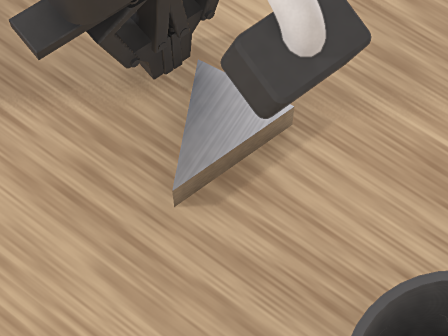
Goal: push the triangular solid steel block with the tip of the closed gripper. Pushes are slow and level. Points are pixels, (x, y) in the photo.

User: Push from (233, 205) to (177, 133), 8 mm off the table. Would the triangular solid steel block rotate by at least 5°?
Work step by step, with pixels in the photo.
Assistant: In the photo, it goes mostly up.
The center of mass is at (222, 126).
The push's line passes left of the center of mass.
Pushing up, left of the center of mass, turns it clockwise.
Answer: Yes
